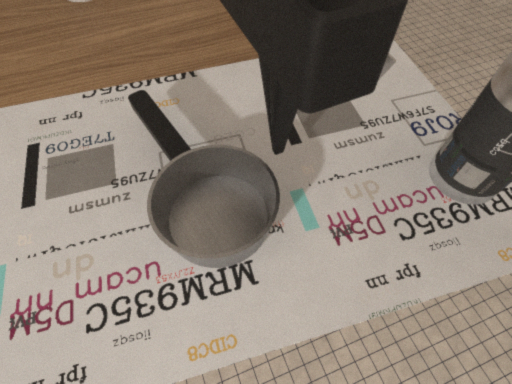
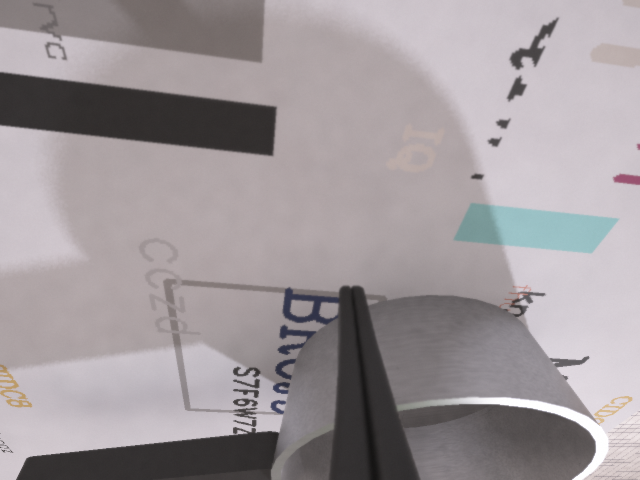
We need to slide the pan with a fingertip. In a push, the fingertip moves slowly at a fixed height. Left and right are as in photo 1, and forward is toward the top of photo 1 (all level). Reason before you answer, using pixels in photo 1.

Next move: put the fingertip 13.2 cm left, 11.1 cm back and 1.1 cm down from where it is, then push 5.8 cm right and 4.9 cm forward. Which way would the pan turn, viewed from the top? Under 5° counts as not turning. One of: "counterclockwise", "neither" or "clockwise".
Center of mass: (211, 202)
Path: (134, 257) to (203, 209)
The line of the push goes through the center of mass.
That leaves almost no lever to turn it.
Answer: neither
